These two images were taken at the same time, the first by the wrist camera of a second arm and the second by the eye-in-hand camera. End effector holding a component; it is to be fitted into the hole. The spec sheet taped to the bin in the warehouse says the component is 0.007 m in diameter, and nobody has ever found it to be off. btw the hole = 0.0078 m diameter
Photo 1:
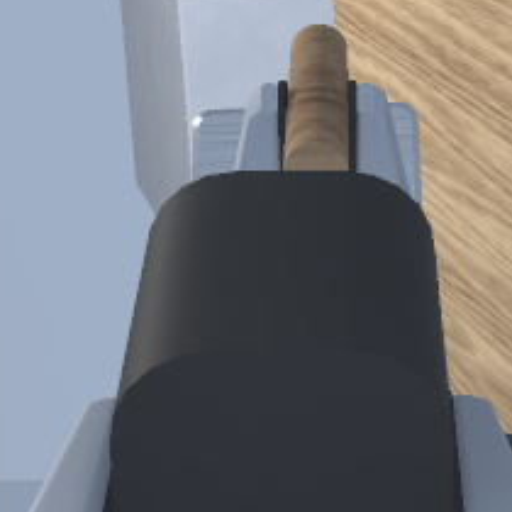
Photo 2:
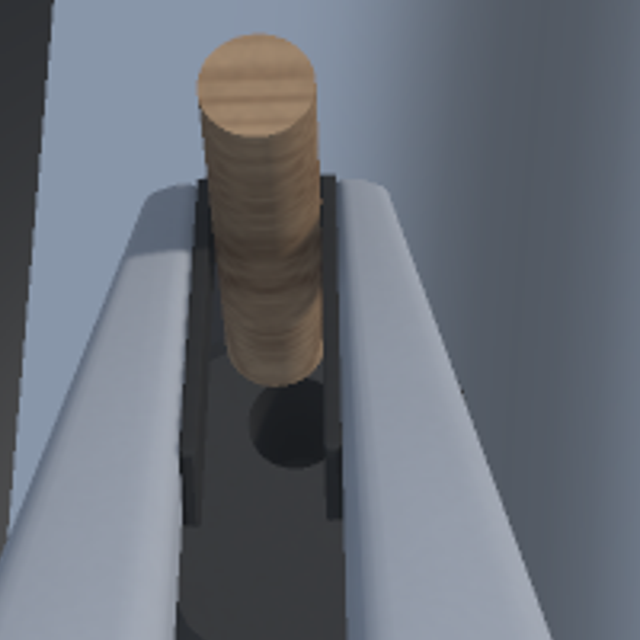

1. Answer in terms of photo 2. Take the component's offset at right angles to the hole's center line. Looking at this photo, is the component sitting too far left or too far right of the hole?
It's sitting too far left.

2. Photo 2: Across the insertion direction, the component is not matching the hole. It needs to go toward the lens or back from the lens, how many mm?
Back from the lens, 5.9 mm.

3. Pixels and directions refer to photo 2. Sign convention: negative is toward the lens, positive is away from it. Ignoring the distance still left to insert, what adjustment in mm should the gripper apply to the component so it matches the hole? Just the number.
5.9
